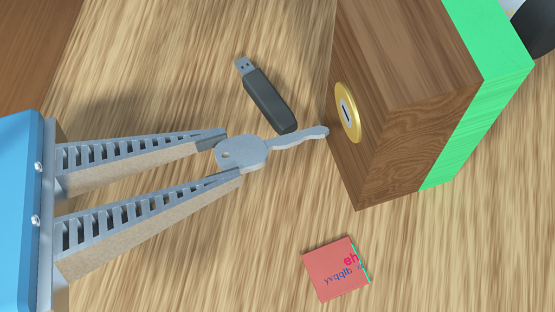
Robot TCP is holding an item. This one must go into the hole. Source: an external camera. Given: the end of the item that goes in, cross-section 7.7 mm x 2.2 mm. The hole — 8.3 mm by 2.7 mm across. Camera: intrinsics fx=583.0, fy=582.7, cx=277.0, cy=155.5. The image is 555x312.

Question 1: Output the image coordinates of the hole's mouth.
x=345, y=113
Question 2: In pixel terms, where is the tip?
x=328, y=130
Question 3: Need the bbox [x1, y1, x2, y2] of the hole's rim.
[342, 103, 349, 122]
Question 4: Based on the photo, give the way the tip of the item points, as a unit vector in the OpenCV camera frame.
[0.95, -0.26, 0.19]
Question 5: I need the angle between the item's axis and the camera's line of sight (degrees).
74°
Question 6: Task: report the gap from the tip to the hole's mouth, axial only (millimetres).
7 mm
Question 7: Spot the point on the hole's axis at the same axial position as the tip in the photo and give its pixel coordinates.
x=329, y=118
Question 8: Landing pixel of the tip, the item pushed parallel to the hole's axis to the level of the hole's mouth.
x=343, y=125
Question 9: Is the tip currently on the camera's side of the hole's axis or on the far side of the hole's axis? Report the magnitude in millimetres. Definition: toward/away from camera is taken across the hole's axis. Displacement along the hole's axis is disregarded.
Far side, 12 mm
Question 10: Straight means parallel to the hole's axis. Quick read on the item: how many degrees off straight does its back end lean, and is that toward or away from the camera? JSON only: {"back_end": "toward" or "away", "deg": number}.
{"back_end": "toward", "deg": 5}
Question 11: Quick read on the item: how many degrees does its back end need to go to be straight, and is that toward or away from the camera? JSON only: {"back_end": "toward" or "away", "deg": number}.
{"back_end": "away", "deg": 5}
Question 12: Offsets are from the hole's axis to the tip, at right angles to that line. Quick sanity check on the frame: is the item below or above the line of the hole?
Below
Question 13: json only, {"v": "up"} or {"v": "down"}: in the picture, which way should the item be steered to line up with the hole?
{"v": "up"}
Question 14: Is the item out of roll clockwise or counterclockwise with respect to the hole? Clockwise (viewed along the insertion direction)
Counterclockwise
